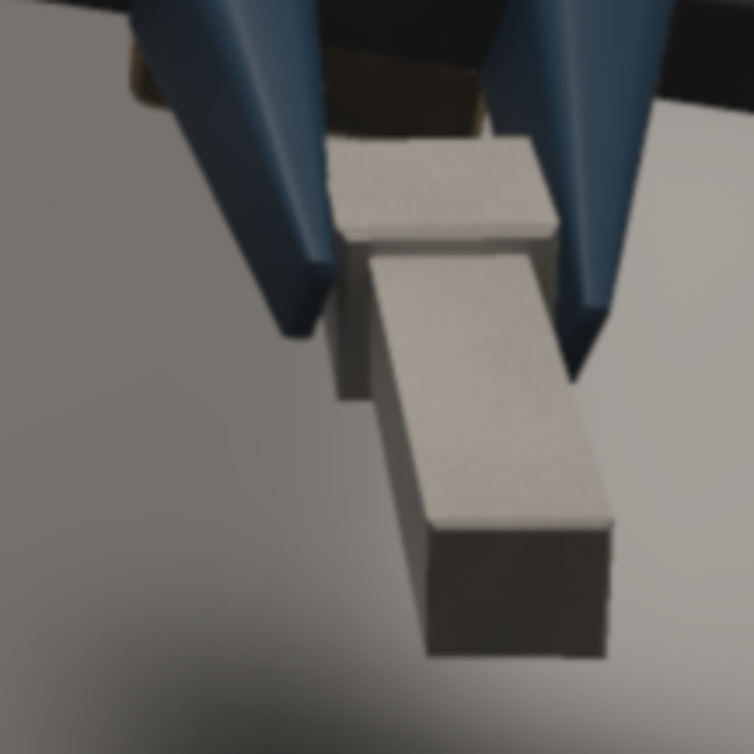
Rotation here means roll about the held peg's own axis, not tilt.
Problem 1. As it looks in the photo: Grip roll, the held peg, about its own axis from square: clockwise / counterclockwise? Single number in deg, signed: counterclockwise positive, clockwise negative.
+13
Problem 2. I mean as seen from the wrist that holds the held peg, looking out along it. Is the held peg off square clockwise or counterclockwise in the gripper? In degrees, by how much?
clockwise, 13°
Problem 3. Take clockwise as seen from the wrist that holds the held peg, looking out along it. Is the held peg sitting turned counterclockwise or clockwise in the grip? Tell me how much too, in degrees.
clockwise, 13°
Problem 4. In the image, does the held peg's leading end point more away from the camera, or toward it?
toward
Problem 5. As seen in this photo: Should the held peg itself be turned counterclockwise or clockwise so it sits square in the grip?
clockwise
